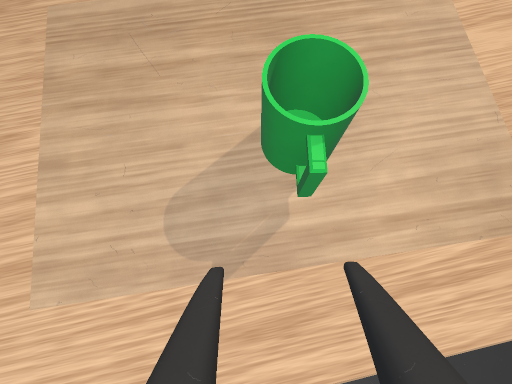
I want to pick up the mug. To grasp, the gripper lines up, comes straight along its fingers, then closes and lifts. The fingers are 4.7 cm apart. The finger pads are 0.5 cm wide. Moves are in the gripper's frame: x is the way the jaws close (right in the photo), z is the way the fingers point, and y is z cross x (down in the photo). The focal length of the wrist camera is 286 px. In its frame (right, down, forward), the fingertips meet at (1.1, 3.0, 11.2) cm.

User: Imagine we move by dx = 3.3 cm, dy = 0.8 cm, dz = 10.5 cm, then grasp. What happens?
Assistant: It's held firmly, and lifts cleanly.

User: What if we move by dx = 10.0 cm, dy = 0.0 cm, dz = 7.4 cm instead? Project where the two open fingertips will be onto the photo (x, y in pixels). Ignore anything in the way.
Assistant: (397, 167) and (475, 164)

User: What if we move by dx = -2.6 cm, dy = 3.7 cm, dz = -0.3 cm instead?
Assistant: (174, 332) and (277, 328)

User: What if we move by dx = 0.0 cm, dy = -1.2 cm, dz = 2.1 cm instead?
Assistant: (224, 212) and (334, 208)

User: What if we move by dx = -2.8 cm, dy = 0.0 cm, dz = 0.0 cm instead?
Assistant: (152, 273) and (272, 268)

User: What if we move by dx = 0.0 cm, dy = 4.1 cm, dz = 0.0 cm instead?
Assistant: (232, 328) and (331, 325)

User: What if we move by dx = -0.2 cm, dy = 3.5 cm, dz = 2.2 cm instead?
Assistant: (229, 281) and (319, 278)

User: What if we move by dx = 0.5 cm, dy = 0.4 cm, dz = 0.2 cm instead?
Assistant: (237, 272) and (353, 267)

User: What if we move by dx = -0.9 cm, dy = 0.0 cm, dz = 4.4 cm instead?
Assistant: (212, 204) and (303, 200)
